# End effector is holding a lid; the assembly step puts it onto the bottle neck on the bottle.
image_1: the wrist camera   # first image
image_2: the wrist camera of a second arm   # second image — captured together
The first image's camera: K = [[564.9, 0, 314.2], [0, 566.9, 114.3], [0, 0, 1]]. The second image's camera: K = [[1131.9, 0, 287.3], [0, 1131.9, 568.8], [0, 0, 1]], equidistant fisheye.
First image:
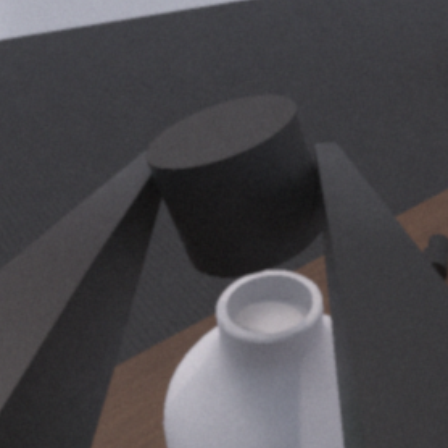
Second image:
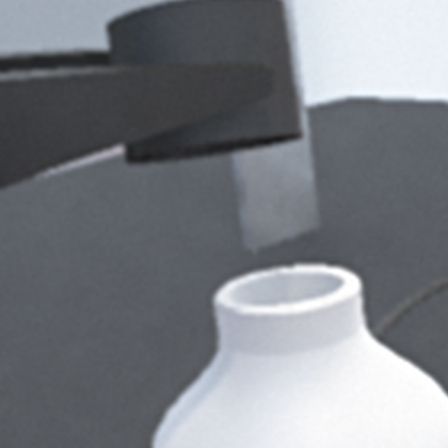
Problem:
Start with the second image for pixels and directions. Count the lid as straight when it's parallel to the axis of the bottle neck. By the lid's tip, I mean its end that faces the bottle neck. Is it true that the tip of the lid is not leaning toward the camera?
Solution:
No

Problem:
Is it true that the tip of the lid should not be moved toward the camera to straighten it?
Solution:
Yes

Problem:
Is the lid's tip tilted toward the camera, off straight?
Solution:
Yes.

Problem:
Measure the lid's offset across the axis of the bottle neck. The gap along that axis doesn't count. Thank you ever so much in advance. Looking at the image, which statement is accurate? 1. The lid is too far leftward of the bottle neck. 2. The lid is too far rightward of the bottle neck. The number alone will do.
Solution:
1

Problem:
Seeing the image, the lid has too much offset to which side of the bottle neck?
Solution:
The left
